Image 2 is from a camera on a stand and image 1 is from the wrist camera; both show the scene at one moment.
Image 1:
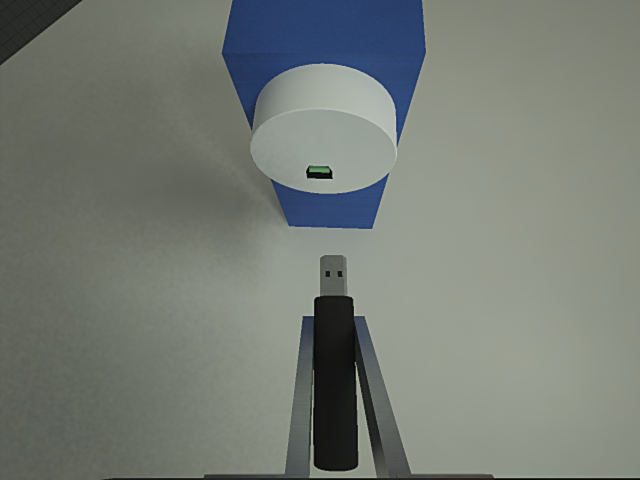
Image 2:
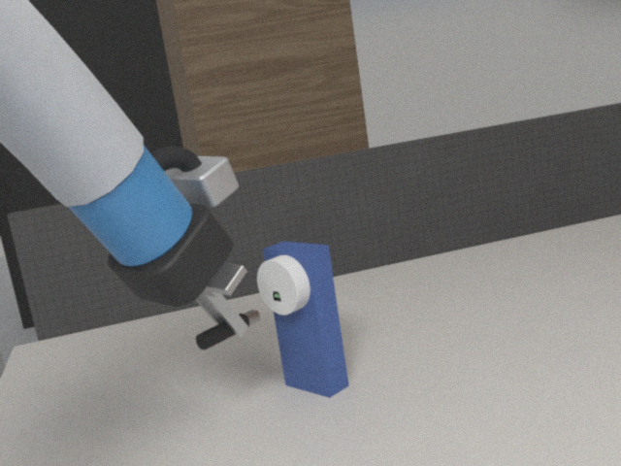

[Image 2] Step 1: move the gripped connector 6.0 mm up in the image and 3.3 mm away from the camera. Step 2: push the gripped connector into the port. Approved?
No. Tilt the gripped connector's tail end 3° away from the camera, pivoting on its tip. Roll it 3° counterclockwise, as seen from its tail end. Then make that move, and slide it straight in.
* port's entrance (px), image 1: (319,172)
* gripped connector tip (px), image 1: (333,258)
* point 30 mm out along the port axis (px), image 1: (313,263)
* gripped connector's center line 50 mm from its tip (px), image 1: (335,450)
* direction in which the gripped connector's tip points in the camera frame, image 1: [0.00, -0.95, 0.32]
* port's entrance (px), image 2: (276,296)
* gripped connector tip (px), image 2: (256,314)
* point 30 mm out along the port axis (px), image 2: (246,309)
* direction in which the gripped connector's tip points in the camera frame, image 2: [0.64, -0.27, 0.71]
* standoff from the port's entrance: 26.9 mm
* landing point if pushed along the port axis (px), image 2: (282,302)
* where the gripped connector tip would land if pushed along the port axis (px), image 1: (336,179)
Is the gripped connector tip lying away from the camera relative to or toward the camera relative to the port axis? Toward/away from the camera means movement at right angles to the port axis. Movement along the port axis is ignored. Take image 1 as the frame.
away
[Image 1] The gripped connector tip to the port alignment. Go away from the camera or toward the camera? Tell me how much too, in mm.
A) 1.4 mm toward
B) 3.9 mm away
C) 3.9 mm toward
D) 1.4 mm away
C
